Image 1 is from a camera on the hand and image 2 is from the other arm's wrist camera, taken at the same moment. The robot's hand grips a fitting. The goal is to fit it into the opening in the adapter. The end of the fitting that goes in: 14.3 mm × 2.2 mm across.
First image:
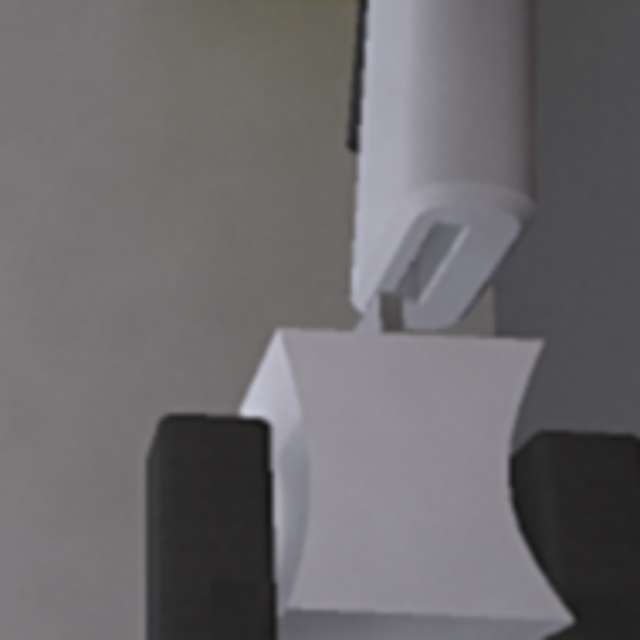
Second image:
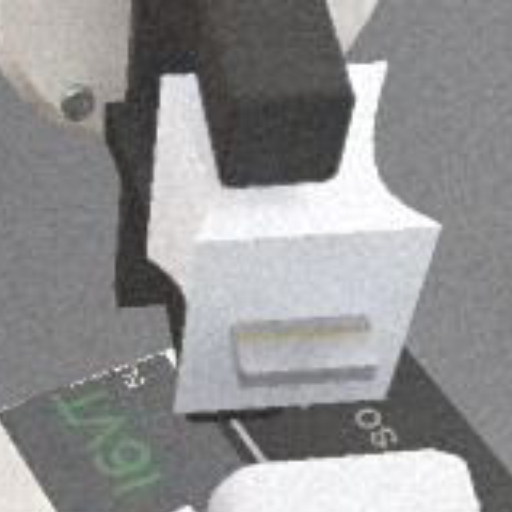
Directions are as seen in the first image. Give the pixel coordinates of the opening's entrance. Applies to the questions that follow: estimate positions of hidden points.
[427, 265]

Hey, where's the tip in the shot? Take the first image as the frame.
[369, 324]

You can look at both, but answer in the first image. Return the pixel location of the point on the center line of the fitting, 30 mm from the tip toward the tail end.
[386, 621]

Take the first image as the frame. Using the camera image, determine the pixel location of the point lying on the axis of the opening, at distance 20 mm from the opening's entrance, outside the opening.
[421, 444]

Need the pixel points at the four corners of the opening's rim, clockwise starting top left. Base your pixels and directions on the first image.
[437, 224], [466, 228], [418, 303], [392, 300]

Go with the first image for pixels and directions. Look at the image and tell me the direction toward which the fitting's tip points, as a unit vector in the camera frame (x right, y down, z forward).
[0.04, -0.94, 0.35]

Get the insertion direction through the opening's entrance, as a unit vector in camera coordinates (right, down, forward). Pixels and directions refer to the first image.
[0.15, -0.92, 0.37]

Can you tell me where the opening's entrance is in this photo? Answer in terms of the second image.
[326, 478]

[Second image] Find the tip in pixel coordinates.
[310, 376]

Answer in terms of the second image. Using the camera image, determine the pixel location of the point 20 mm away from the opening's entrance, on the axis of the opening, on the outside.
[292, 326]

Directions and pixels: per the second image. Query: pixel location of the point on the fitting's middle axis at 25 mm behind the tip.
[269, 211]

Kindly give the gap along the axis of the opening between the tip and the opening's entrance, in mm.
8.5 mm

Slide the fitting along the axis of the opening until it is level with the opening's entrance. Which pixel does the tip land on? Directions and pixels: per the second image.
[325, 445]

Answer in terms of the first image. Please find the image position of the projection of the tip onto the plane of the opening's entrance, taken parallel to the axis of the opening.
[373, 250]

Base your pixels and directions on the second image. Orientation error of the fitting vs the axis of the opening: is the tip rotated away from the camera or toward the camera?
toward

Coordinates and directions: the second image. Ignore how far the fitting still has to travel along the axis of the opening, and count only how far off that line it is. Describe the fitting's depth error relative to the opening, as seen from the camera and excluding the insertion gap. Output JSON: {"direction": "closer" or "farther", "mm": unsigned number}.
{"direction": "closer", "mm": 6.1}

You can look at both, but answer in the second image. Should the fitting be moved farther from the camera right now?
Yes

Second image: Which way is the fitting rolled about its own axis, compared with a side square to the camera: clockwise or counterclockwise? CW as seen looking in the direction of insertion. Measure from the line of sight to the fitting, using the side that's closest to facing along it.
counterclockwise

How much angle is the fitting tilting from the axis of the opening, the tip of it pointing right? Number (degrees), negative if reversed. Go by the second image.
1
